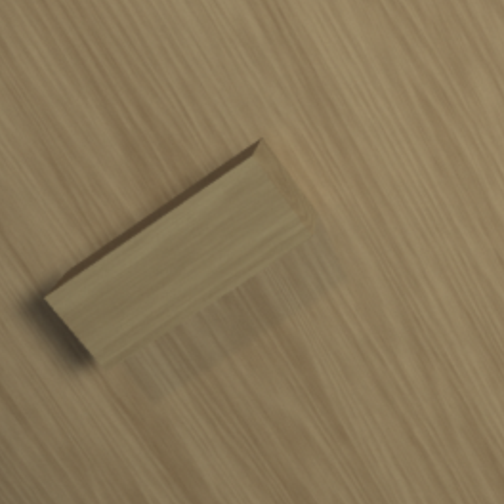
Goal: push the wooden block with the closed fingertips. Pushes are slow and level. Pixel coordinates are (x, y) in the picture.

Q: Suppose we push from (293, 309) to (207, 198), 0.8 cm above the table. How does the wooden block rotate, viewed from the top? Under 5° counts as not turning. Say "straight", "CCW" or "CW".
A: CCW
